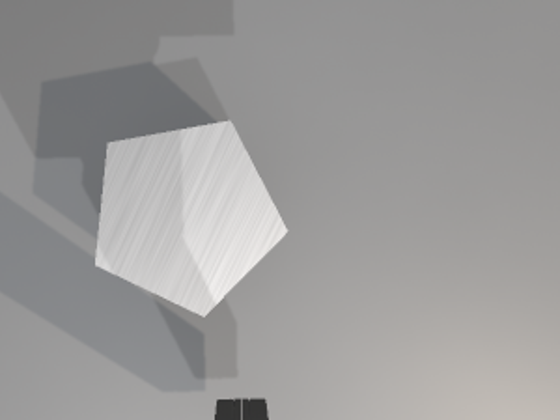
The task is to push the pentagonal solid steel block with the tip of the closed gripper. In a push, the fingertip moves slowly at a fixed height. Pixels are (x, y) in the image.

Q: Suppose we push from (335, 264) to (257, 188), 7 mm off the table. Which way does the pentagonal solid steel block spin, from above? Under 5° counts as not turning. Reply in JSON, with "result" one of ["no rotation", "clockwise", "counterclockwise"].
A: {"result": "counterclockwise"}
